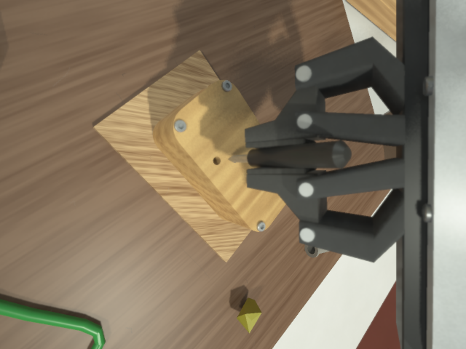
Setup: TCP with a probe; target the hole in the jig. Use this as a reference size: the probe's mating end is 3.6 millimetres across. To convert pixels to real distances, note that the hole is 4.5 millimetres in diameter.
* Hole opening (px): (216, 160)
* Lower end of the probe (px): (228, 159)
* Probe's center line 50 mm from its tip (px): (307, 155)
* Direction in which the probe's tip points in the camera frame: [-0.54, -0.03, 0.84]
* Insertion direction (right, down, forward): [-0.54, -0.03, 0.84]
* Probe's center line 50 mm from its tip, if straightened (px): (307, 155)
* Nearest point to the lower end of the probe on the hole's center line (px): (223, 160)
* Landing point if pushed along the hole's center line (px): (221, 159)
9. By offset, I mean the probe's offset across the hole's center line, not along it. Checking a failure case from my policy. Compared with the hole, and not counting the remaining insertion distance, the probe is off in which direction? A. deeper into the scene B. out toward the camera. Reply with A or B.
A
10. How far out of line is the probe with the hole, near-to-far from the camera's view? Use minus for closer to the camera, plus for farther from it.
+3 mm
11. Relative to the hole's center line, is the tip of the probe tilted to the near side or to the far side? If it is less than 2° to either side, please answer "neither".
neither
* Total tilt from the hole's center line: 0.0°
